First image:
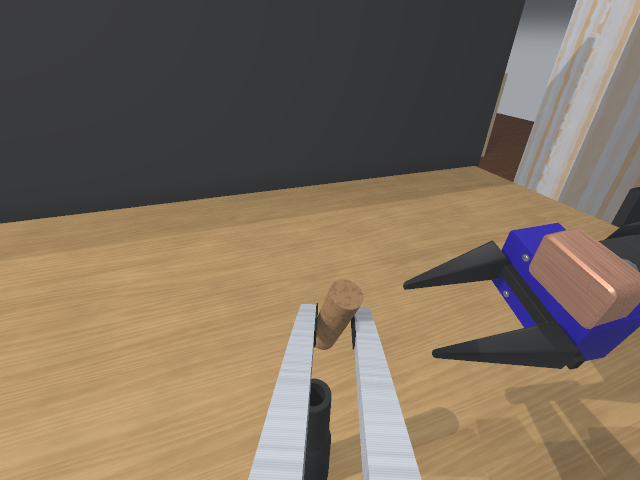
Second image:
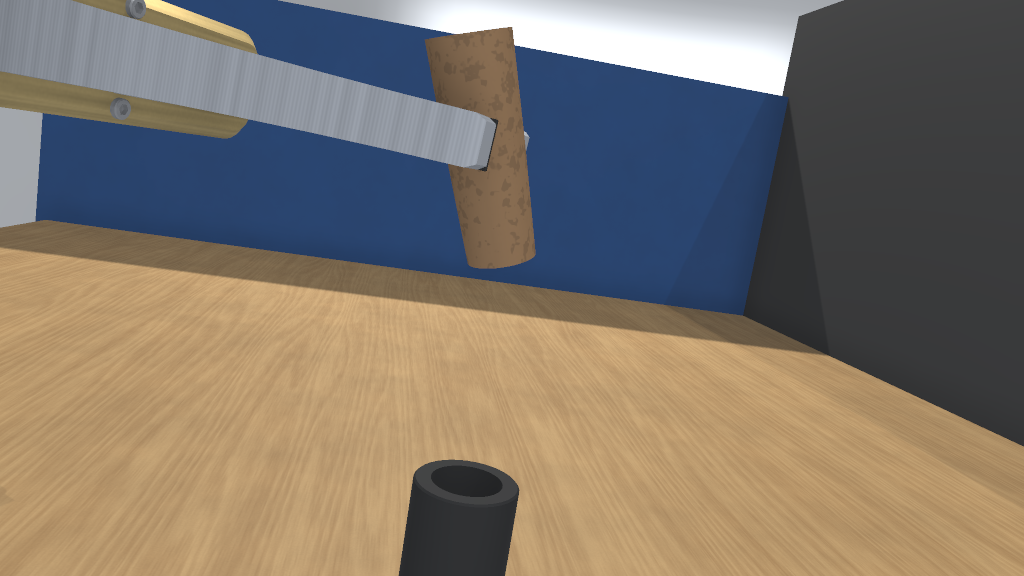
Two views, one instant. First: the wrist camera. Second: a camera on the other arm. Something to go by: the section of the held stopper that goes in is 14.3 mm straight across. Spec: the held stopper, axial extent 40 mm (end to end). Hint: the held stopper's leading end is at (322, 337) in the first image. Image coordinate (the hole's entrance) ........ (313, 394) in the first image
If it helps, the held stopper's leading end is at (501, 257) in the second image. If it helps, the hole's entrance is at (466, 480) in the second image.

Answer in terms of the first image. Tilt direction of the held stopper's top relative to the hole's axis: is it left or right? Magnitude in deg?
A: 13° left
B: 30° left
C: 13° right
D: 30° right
C

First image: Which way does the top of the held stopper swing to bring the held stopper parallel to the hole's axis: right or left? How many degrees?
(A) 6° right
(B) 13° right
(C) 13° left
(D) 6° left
C

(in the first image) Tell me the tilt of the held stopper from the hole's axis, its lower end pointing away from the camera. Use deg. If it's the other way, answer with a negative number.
+14

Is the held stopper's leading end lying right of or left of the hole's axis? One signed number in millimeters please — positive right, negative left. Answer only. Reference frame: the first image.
+4.1

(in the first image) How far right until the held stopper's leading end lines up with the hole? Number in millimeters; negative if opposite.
-4.1

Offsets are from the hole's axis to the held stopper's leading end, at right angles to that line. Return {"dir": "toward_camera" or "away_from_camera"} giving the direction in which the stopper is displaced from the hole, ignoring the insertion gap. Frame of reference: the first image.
{"dir": "away_from_camera"}

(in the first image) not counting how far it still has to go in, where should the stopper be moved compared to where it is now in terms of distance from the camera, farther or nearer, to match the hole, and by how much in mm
nearer, 0.9 mm
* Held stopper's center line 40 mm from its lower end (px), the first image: (346, 294)
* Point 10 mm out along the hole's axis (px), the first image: (313, 383)
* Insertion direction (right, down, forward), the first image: [-0.03, 0.85, 0.52]
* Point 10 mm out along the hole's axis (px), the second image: (474, 433)
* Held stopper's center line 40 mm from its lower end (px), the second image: (468, 34)
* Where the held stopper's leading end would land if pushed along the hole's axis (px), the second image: (464, 489)
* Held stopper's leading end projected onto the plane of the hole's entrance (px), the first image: (320, 393)
